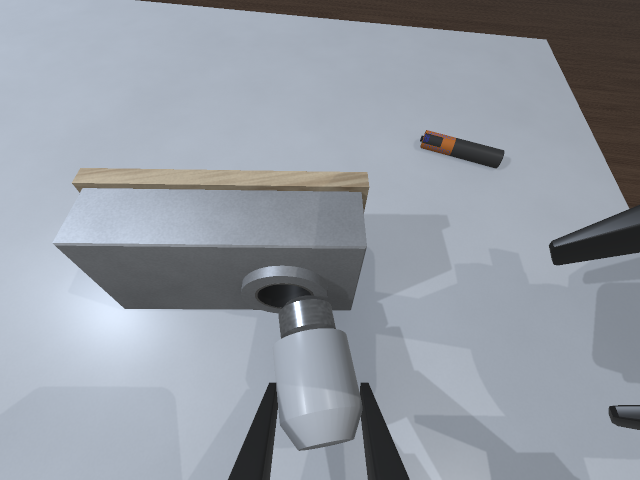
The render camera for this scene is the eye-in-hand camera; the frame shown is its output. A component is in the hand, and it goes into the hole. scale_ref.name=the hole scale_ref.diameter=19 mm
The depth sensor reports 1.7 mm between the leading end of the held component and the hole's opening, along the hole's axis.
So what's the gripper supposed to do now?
Tilt the component's tail end 10 deg left, pivoting on its tip. Shift the component 6.8 mm left and 1.6 mm toward the camera. Then slide it straight in.
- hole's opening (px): (284, 296)
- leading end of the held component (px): (303, 303)
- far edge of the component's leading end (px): (303, 311)
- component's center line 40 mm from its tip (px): (324, 432)
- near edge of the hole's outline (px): (284, 284)
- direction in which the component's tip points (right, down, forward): [-0.17, -0.81, 0.57]
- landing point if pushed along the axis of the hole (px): (303, 299)
